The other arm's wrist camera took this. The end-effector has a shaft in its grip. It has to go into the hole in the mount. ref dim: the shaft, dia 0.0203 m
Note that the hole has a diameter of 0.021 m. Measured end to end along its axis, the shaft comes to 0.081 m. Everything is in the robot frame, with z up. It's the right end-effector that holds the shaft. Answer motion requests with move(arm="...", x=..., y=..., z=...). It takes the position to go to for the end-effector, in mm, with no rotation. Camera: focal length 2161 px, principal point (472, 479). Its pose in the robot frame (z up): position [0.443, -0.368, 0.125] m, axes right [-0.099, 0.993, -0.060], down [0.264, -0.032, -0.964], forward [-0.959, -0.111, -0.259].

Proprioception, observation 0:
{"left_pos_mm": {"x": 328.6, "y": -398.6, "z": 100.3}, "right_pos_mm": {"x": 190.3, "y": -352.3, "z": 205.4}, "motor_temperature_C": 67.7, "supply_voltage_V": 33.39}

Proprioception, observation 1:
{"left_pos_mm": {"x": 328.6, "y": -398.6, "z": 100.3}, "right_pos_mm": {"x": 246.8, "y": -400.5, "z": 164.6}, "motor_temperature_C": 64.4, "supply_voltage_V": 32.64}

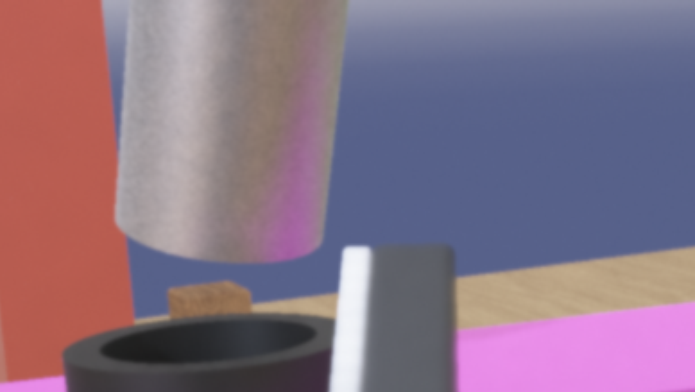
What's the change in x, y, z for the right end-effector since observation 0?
{"x": 56.5, "y": -48.2, "z": -40.8}
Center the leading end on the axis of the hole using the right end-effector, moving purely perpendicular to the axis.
move(arm="right", x=253.4, y=-401.1, z=164.6)
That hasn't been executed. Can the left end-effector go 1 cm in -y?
move(arm="left", x=328.6, y=-408.6, z=100.3)
